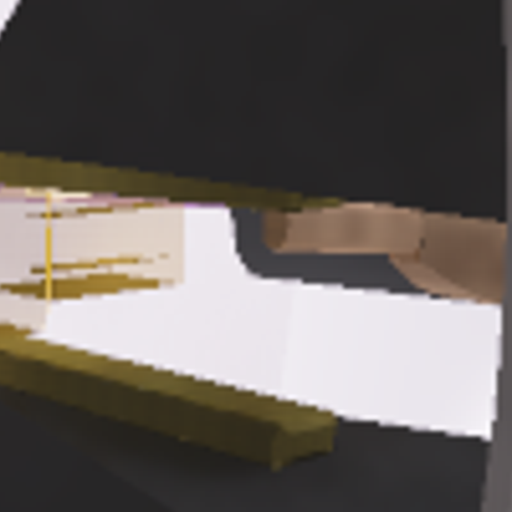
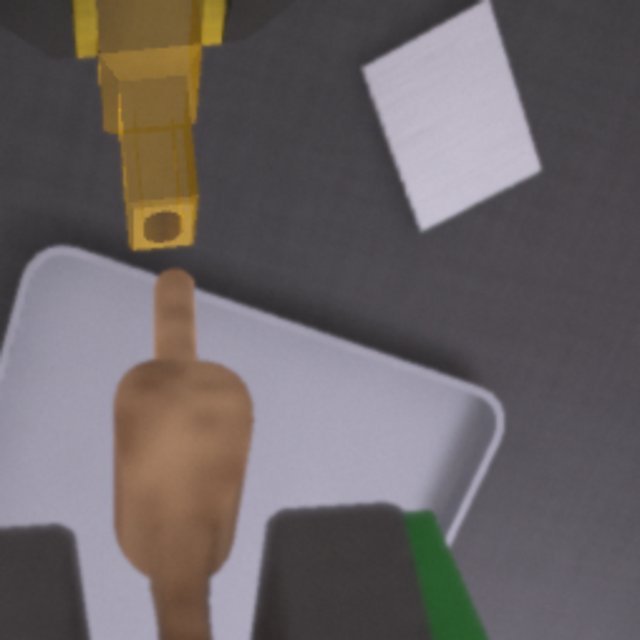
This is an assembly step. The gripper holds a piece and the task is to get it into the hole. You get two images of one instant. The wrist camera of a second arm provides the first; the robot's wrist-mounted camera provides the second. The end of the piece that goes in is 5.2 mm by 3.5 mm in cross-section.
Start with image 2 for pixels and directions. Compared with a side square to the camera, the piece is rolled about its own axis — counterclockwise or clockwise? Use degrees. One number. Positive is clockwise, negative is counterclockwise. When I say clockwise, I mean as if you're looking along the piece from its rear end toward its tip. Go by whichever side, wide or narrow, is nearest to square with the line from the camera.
4
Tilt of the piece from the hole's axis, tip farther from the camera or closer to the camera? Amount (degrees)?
Farther, 25°
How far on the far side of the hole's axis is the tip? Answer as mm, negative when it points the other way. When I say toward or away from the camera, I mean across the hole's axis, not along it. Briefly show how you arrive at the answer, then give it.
Image 2: tip at (173,292), hole at (162,227)
Image 1: tip at (275,224), hole at (150,231)
Let g be the gap along the axis, d the offset away from image 2's camera, and s the offset to the right in image 2
s ≈ 0.4 mm
In image 2 it looks 5.4 mm out along the axis: 0.87 g + 0.49 d = 5.4
In image 1 it looks 9.4 mm out along the axis: 0.74 g - 0.66 d + 0.14 s = 9.4
Solving: g = 8.7 mm, d = -4.4 mm
Answer: -4.4
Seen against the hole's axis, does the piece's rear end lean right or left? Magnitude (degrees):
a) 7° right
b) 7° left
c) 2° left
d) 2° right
c
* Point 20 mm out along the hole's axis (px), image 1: (328,209)
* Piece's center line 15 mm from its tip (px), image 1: (447,230)
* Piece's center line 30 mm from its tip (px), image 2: (181,571)
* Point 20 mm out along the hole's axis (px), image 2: (181,433)
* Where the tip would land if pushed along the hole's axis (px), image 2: (165,200)
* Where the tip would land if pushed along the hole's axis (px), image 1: (192,234)
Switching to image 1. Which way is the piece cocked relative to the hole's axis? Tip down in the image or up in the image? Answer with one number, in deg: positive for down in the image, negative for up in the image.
-8
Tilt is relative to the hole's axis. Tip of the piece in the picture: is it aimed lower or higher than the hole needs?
higher
